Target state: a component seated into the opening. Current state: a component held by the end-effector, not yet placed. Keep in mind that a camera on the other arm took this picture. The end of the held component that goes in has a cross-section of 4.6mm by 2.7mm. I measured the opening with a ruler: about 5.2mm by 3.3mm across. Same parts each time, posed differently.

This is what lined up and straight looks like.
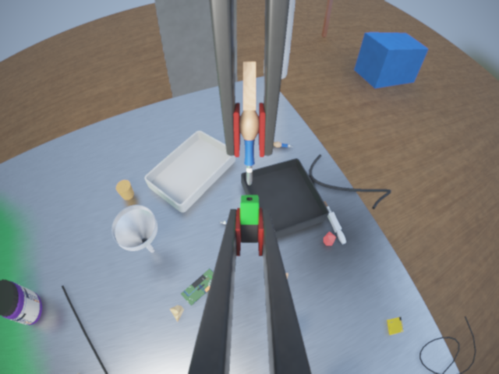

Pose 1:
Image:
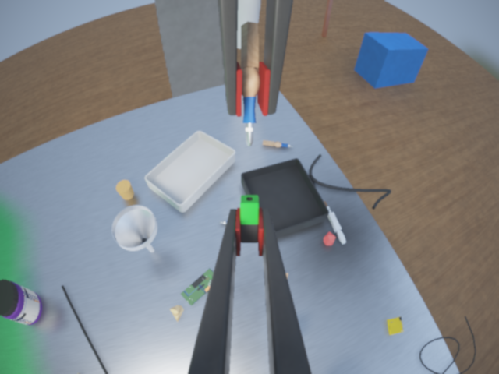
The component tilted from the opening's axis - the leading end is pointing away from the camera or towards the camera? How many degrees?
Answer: towards, 7 deg
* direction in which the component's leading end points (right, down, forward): [0.00, 0.97, 0.25]
